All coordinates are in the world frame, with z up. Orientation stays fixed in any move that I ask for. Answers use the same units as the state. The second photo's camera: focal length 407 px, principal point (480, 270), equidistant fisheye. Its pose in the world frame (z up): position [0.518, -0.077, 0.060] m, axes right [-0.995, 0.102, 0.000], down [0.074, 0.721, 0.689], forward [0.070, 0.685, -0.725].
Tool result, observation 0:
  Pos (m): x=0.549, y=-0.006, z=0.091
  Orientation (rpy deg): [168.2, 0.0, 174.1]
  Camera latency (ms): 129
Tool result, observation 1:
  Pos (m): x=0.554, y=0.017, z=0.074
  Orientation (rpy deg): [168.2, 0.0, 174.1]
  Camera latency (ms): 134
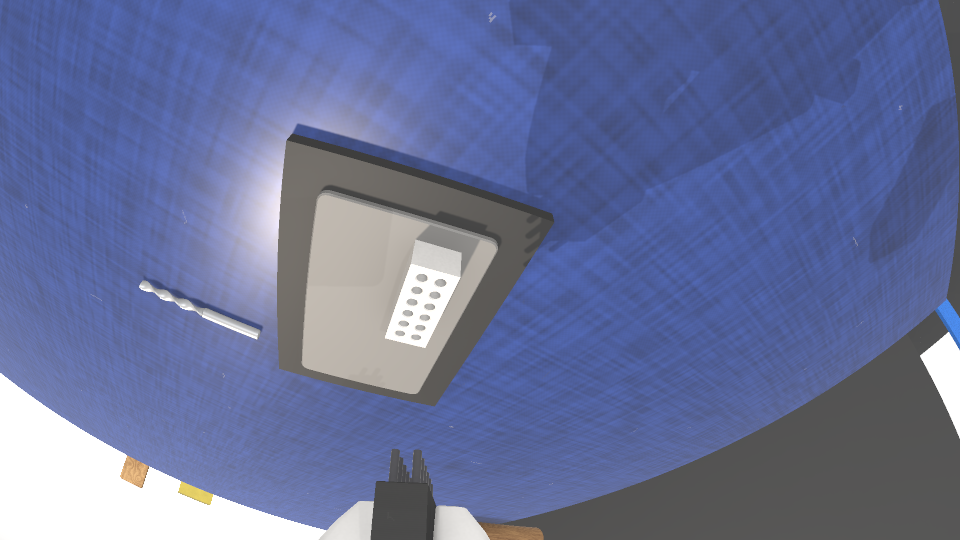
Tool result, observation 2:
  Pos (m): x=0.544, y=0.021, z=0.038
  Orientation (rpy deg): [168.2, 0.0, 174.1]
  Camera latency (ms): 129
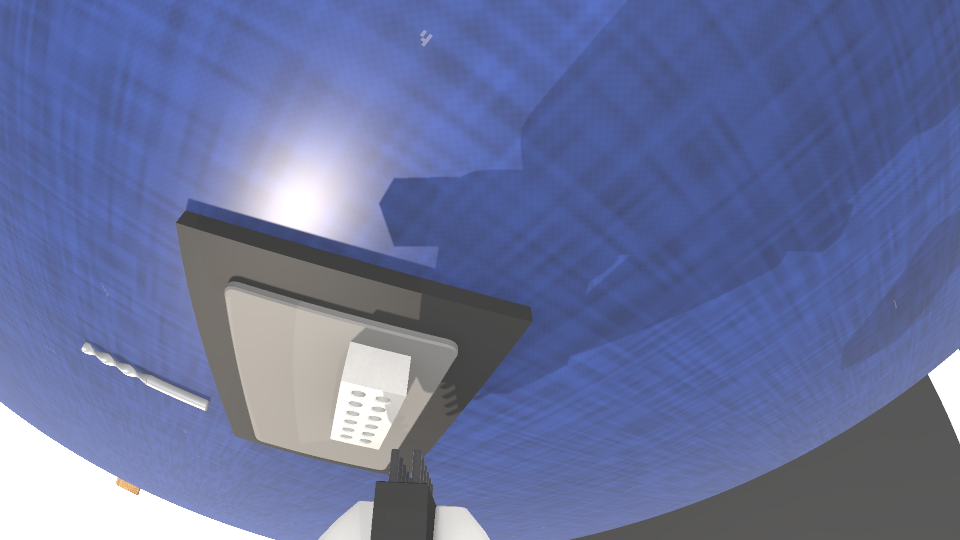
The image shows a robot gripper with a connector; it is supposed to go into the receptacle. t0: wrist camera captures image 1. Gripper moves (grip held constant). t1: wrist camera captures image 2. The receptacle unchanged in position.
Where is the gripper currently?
x=0.544, y=0.021, z=0.038

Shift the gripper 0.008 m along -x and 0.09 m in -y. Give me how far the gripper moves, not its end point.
x=-0.008, y=-0.090, z=0.000

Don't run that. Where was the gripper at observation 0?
x=0.549, y=-0.006, z=0.091
